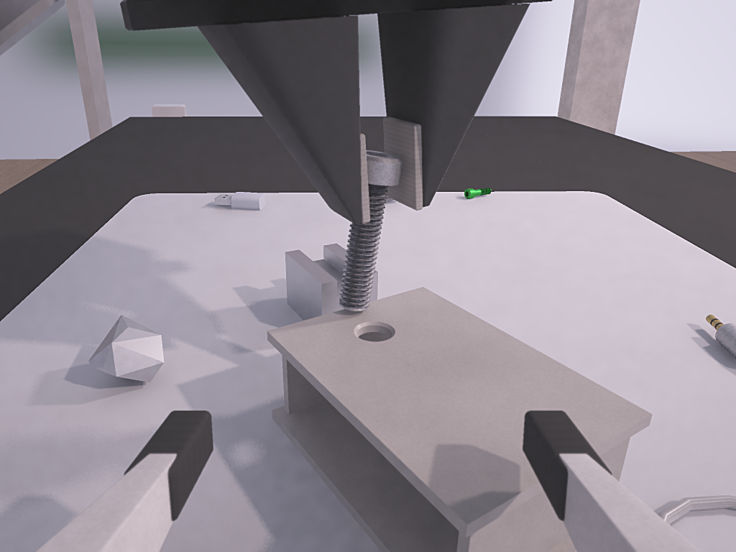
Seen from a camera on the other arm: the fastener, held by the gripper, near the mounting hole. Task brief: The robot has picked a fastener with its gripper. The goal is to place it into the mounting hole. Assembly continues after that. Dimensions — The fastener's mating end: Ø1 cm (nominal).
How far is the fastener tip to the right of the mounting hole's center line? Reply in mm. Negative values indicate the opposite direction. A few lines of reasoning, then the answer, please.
Leading end at [353, 305], mounting hole at [374, 331]
Gap along the axis ≈ 1.7 mm
Pushed straight in, it lands at [353, 310]
Its miss has a component of 21.3 px to the left
Scale that way ≈ 3.25 px/mm
Offset = 21.3 / 3.25 = 6.6 mm
Answer: -6.6
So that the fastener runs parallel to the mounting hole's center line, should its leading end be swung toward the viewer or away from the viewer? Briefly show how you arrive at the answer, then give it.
If it were straight, the fastener would be seen about 64° from end-on
It's seen about 67° from end-on
Its top leans 67 - 64 = 3° away from the viewer, so its leading end points toward the viewer
Answer: Away
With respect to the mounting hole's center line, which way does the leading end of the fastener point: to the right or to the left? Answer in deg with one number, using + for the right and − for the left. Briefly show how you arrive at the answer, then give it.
Leading end at [353, 305]
30 mm back along its center line: [367, 214]
If it were straight, that would be at [354, 214]
The difference has a component of 13.2 px to the right
At about 3.36 px/mm, that's 13.2 / 3.36 = 3.9 mm
Its top leans asin(3.9 / 30) = 7° that way, so its leading end points to the left
Answer: -7
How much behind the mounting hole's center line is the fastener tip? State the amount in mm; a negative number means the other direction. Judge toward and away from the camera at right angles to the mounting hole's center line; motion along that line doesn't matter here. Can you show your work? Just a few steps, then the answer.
Leading end at [353, 305], mounting hole at [374, 331]
Gap along the axis ≈ 1.7 mm
Pushed straight in, it lands at [353, 310]
Its miss has a component of 20.6 px away from the viewer
Scale that way ≈ 1.53 px/mm
Offset = 20.6 / 1.53 = 13.5 mm
Answer: 13.5
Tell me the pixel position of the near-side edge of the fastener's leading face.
[353, 311]
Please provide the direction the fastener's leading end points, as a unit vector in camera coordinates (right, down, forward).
[-0.15, 0.93, 0.34]
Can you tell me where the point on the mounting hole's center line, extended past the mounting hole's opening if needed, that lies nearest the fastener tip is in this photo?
[374, 326]
